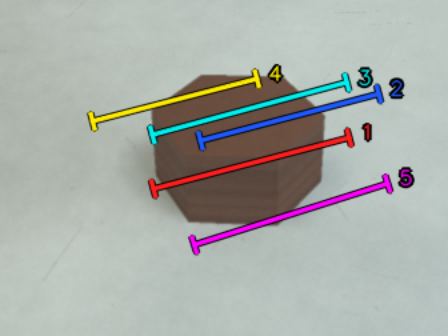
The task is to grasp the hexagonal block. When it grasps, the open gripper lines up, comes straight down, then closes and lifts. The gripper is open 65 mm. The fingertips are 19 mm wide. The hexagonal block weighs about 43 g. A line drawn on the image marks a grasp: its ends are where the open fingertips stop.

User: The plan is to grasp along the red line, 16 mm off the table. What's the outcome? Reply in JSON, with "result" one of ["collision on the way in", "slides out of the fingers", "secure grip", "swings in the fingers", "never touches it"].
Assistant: {"result": "secure grip"}
